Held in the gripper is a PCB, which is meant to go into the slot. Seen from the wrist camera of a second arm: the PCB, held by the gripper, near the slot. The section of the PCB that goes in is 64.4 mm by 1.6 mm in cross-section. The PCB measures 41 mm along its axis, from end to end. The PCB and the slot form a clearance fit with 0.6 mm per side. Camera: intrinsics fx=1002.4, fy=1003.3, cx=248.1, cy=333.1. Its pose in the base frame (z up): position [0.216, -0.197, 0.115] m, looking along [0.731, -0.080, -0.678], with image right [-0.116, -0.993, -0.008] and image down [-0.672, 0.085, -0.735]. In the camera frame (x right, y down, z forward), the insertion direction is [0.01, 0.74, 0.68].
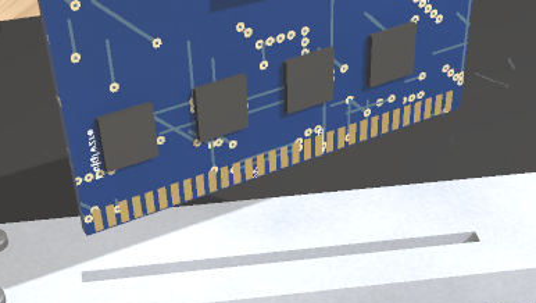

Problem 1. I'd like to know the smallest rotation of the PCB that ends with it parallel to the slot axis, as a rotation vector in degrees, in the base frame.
[2, 1, 0]
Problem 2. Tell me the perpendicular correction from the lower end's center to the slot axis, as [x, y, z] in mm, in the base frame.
[-0.4, -0.3, 0.0]
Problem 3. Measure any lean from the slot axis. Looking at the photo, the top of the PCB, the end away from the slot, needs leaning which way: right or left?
right
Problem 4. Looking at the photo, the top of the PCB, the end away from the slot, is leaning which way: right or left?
left
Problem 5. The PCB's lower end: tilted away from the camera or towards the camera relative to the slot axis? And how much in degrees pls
away, 1 deg
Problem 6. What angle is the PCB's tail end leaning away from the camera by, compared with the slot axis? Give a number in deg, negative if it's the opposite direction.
-1
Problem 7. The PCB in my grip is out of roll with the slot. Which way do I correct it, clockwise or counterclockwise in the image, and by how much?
Clockwise, by 19°.
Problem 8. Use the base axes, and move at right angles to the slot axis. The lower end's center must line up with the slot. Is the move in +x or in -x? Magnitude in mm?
-x, 0.4 mm
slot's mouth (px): (283, 256)
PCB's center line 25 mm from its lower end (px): (279, 10)
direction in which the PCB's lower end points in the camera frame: [0.04, 0.72, 0.69]
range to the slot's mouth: 16.4 cm
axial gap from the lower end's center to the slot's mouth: 17.0 mm
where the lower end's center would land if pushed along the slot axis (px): (281, 254)
